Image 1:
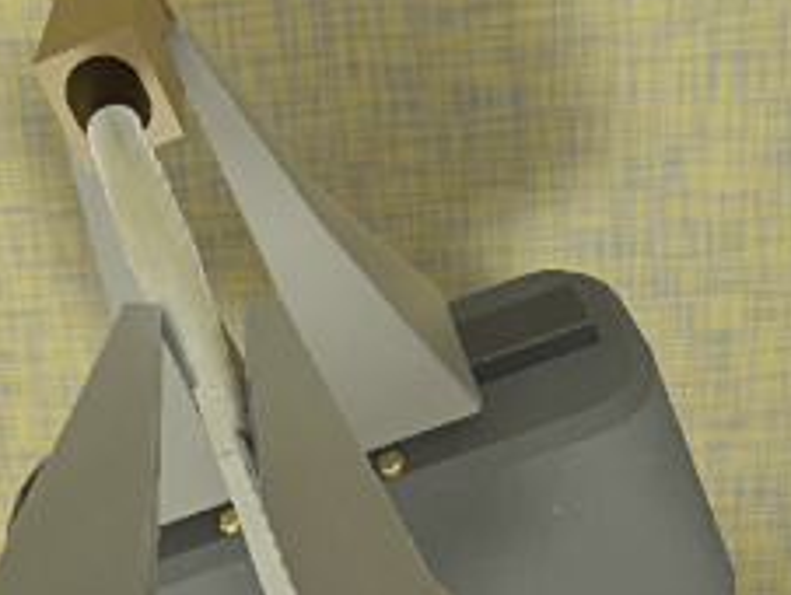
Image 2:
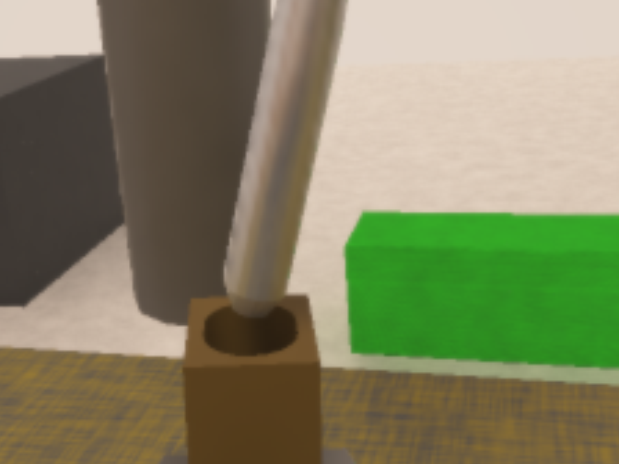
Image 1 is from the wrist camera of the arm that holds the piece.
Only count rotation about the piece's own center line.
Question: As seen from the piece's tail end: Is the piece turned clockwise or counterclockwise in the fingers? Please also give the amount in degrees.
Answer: Counterclockwise, 22.5 degrees
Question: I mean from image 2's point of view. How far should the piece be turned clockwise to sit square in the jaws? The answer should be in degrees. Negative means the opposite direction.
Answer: 22.5
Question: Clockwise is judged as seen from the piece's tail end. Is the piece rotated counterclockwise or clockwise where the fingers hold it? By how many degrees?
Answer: Counterclockwise, 22.5 degrees
